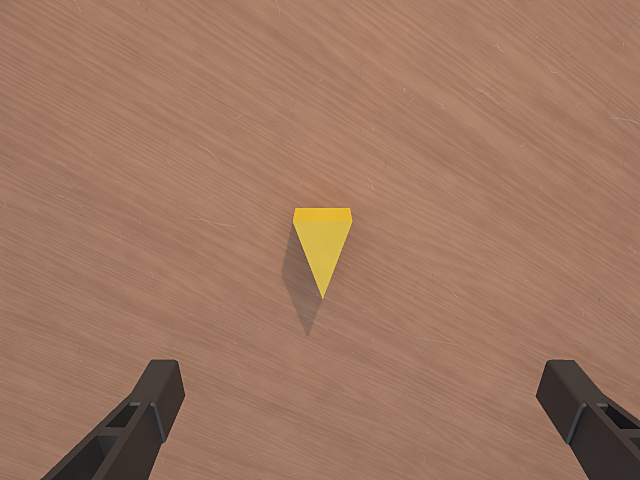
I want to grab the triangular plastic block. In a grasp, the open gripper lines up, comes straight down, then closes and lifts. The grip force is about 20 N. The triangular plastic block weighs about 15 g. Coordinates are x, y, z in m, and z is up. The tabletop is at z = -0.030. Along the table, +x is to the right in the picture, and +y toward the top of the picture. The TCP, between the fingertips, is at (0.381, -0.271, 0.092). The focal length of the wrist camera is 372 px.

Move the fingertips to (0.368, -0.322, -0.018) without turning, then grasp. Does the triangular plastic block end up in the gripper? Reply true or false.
false

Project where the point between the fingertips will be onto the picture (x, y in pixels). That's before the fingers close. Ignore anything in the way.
(318, 306)

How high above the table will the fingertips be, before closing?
0.012 m
